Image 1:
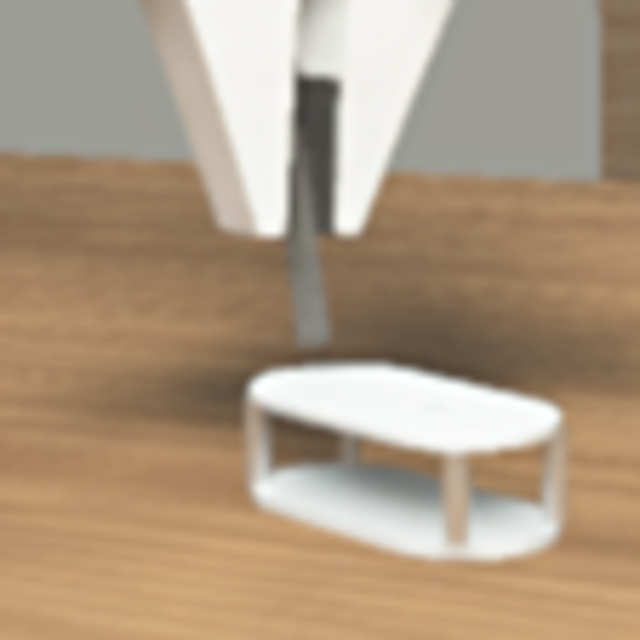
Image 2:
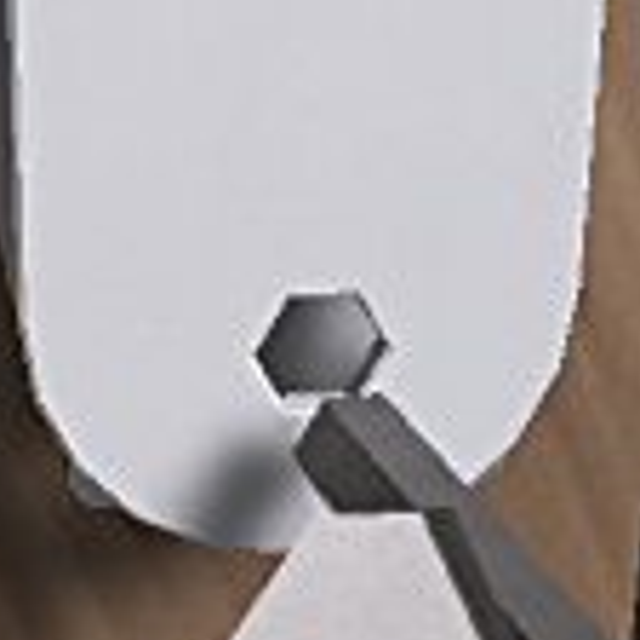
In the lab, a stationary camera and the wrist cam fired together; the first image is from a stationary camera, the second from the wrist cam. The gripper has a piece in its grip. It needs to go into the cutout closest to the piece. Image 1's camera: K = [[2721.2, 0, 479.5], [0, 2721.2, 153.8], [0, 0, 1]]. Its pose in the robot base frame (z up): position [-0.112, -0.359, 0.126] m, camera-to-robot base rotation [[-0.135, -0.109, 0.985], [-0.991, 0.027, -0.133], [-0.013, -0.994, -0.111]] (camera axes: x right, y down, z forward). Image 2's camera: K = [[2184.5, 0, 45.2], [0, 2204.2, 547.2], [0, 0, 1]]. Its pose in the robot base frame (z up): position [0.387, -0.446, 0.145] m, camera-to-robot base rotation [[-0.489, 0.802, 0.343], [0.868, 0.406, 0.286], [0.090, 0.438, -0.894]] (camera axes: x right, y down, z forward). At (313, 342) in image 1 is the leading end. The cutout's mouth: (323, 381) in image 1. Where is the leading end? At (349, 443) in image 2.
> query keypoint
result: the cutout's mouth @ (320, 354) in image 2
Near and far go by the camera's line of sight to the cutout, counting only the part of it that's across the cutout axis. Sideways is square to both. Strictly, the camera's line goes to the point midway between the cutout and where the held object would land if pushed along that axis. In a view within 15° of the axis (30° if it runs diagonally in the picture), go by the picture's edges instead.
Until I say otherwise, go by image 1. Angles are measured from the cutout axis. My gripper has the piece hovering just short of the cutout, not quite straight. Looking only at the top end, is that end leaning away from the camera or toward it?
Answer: Toward the camera.
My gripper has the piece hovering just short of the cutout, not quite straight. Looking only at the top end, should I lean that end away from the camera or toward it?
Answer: Away from the camera.
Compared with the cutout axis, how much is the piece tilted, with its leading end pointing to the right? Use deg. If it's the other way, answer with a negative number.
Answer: 6
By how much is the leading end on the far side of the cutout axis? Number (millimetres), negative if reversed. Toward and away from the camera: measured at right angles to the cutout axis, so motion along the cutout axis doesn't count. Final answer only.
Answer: 2
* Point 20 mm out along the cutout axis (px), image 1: (321, 281)
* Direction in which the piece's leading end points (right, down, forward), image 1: [0.12, 0.98, 0.18]
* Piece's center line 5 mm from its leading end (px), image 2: (379, 479)
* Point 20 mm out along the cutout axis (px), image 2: (398, 493)
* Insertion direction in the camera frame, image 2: [-0.09, -0.44, 0.89]
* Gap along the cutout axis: 7 mm
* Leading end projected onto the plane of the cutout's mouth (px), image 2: (322, 394)
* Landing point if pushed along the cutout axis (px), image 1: (314, 379)
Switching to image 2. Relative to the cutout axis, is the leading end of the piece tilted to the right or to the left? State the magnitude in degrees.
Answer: Left, 6°
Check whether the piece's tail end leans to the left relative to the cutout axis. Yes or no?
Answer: No
